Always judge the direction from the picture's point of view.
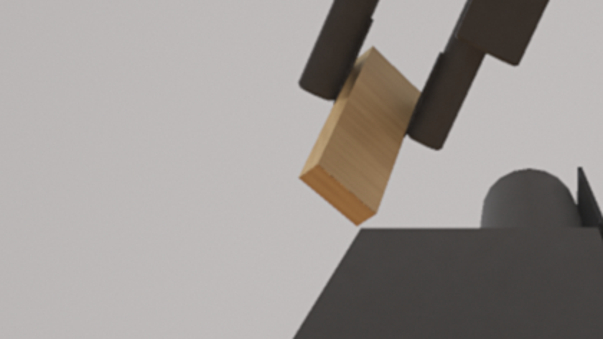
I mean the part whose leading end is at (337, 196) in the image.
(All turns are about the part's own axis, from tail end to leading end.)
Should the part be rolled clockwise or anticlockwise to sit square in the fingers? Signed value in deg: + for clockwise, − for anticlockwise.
-22.9
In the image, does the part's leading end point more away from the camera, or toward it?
toward
